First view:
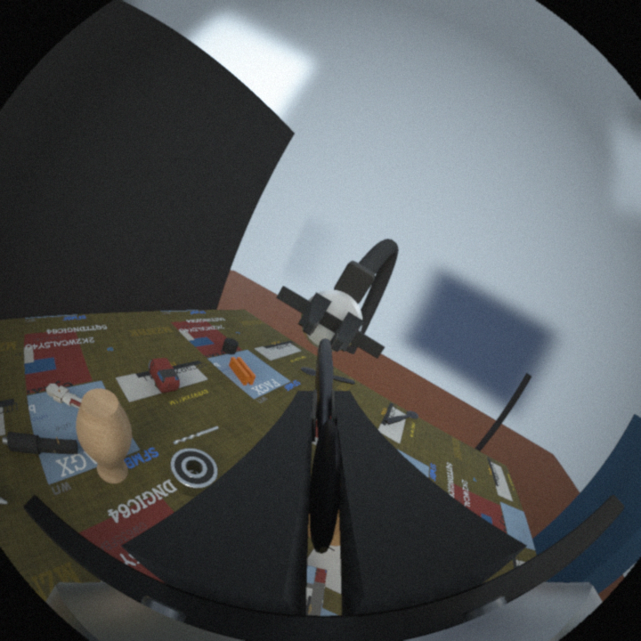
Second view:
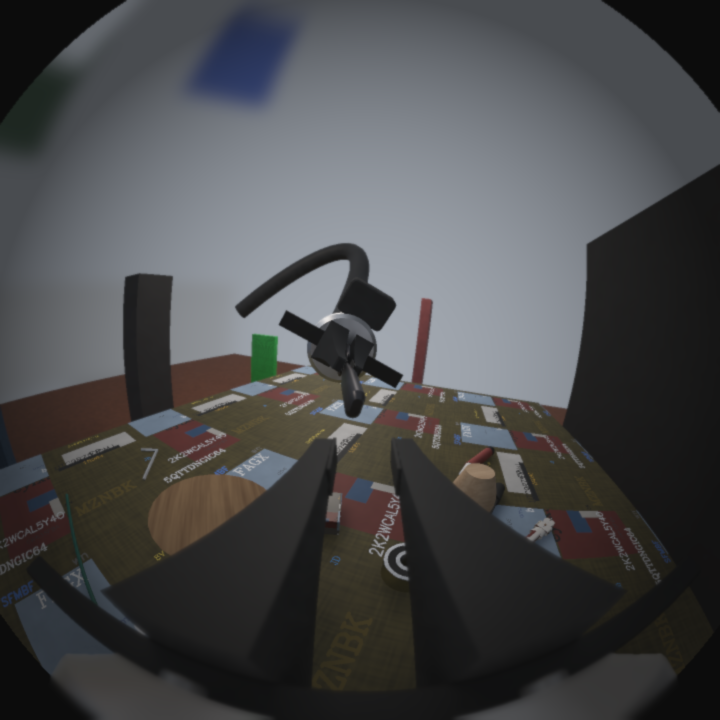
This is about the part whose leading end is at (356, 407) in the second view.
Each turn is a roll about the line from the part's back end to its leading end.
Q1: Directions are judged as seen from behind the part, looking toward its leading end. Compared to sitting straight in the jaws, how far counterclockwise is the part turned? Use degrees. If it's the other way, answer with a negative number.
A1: -11
